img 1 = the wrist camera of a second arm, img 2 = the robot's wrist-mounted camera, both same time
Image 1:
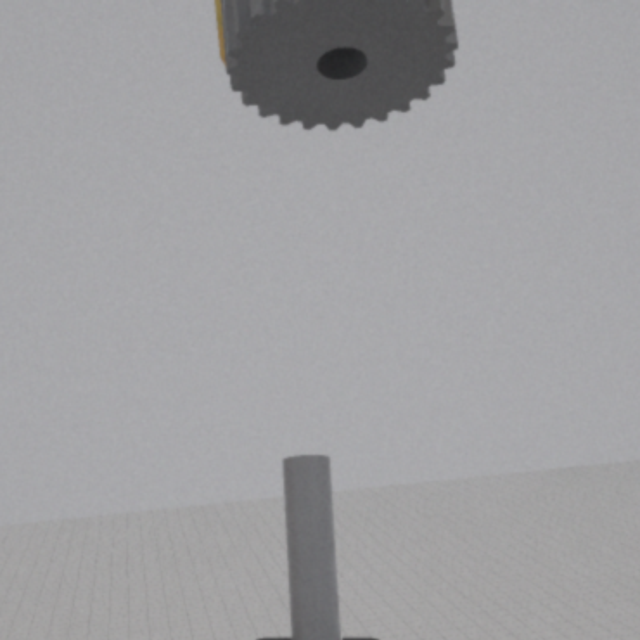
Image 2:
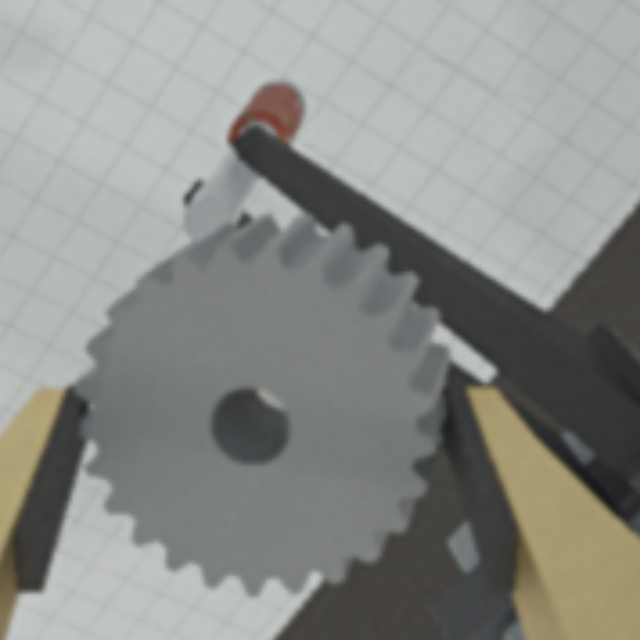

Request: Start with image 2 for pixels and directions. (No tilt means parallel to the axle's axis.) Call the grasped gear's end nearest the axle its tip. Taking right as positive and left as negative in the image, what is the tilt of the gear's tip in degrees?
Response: 6°
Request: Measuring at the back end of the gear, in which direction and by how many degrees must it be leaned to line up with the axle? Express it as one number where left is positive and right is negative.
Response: -6°
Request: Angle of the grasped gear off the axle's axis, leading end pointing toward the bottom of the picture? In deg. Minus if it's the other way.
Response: +3
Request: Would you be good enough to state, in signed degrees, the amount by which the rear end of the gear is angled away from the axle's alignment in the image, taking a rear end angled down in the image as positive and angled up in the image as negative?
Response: -3°
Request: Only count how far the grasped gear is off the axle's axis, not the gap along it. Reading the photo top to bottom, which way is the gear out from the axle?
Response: Toward the bottom
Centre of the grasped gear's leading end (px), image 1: [342, 63]
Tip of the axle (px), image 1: [306, 459]
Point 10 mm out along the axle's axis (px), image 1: [302, 395]
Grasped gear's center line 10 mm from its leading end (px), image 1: [336, 8]
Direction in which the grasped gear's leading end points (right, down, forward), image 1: [0.09, 0.95, -0.30]
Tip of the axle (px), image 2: [207, 221]
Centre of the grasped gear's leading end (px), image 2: [287, 375]
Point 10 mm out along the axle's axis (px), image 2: [197, 237]
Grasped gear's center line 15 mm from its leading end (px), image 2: [258, 415]
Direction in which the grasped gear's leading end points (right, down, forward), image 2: [0.21, -0.28, 0.94]
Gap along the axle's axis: 57.6 mm
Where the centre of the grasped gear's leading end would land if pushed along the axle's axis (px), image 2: [322, 246]
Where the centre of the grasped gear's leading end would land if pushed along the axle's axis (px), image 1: [367, 438]
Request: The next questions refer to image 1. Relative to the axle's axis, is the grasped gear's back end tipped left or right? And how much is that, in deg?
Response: Left, 2°
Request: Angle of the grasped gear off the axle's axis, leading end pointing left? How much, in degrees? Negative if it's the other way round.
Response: -2
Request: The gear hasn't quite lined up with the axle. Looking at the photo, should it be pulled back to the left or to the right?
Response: It should be pulled back to the left.
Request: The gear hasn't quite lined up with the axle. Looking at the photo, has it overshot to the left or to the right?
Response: It has overshot to the right.
